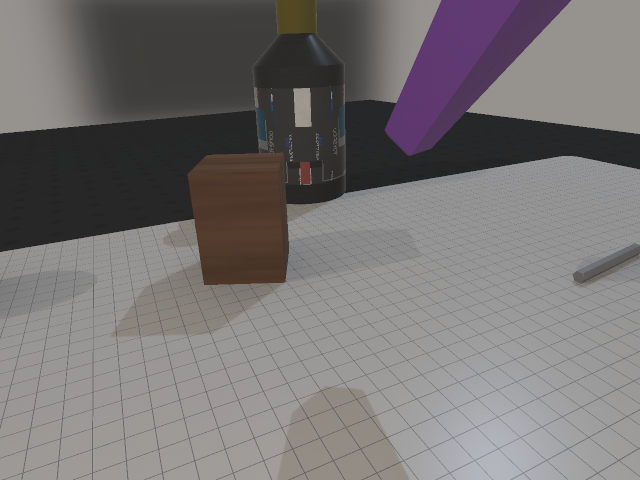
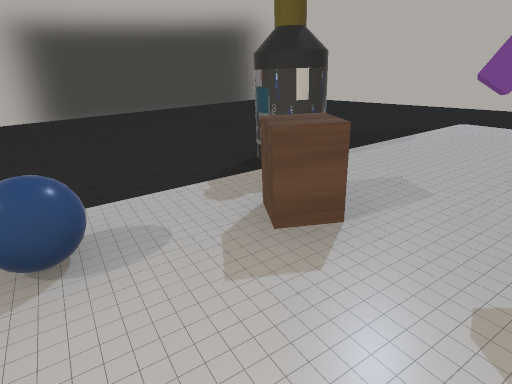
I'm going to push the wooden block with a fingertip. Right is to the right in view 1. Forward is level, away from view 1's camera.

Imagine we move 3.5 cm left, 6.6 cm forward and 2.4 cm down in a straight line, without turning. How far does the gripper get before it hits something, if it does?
All the way
